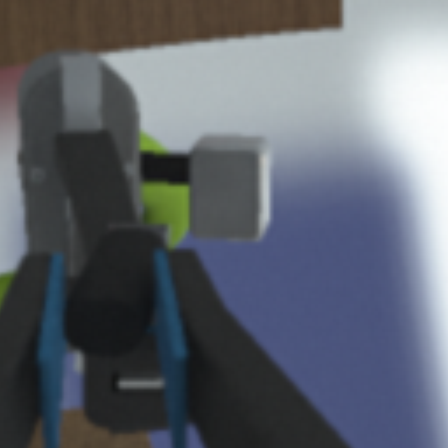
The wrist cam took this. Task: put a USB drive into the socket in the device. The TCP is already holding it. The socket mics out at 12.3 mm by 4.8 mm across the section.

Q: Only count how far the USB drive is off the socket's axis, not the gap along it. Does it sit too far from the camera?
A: No.
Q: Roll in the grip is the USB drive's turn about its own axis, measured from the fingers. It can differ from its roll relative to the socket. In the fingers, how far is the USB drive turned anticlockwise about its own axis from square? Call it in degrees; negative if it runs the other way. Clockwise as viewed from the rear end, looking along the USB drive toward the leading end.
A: 0
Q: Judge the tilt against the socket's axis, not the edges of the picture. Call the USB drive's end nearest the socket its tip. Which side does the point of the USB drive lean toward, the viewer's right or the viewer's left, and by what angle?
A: The viewer's right, 9°
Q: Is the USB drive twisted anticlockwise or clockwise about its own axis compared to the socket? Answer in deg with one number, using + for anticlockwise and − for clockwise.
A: 0
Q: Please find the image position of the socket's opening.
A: [141, 381]
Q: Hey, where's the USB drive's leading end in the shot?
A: [139, 234]
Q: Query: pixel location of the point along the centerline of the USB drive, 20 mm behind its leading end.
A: [126, 267]
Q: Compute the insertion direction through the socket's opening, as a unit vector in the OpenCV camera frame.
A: [0.00, -0.39, 0.92]
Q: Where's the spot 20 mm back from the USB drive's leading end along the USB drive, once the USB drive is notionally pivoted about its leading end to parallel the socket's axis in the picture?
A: [144, 268]
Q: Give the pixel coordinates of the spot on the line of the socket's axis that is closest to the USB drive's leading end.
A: [141, 384]
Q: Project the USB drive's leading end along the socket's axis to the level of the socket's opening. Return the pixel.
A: [139, 232]
